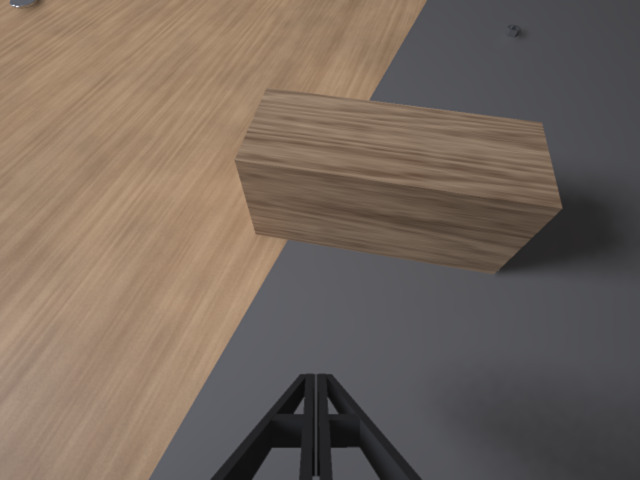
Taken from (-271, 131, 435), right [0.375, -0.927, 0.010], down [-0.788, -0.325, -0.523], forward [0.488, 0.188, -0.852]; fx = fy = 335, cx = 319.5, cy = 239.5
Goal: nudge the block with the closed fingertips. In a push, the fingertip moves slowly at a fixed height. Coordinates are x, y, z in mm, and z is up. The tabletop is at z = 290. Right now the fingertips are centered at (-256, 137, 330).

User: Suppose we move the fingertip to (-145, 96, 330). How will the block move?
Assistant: It slides, and turns counterclockwise by about 25° (seen from above).

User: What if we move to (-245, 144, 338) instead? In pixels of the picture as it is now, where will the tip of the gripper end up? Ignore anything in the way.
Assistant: (309, 331)

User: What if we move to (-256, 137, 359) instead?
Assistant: (316, 361)

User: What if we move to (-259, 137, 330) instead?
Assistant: (312, 391)
